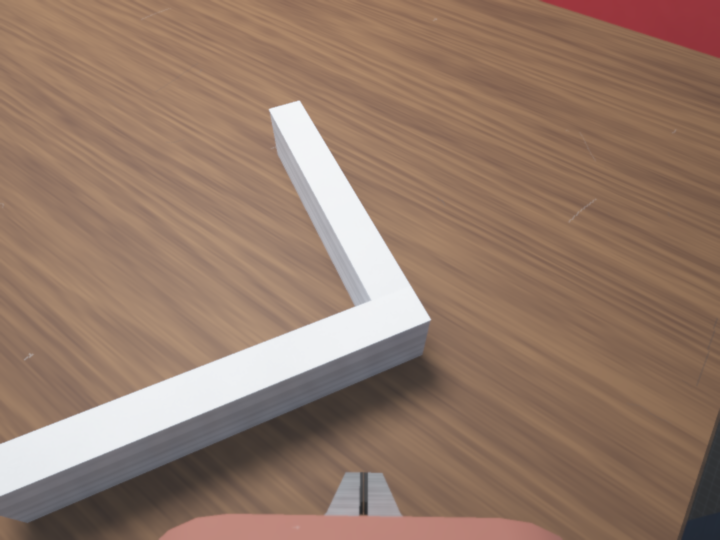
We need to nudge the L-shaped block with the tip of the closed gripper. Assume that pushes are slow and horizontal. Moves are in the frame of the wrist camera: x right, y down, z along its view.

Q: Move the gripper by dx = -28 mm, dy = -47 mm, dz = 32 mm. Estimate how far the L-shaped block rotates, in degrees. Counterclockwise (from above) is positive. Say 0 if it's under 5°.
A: 0
